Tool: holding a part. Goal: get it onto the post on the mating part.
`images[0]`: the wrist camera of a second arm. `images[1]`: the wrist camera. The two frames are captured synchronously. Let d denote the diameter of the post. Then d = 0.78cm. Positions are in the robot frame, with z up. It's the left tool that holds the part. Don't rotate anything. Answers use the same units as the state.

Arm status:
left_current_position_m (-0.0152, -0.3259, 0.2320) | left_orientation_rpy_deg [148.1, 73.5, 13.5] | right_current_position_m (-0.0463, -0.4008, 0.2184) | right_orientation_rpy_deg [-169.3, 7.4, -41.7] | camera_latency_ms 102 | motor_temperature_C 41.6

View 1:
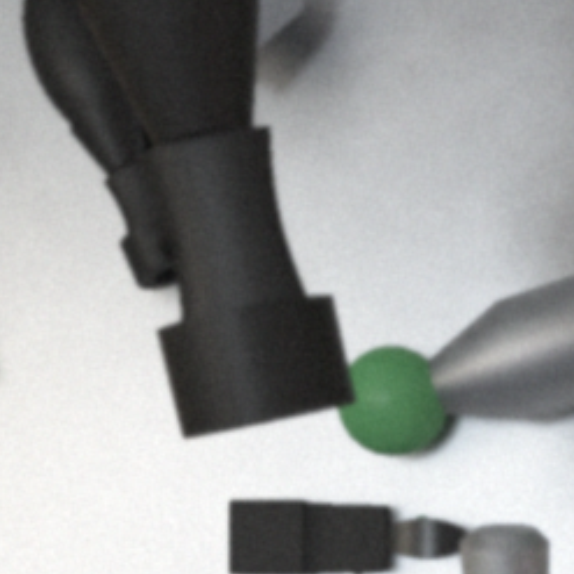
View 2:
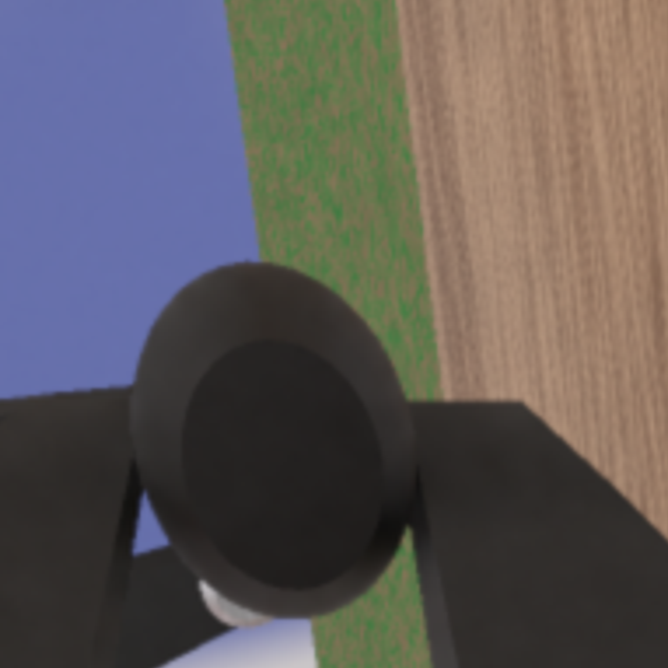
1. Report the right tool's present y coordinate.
-0.4008 m
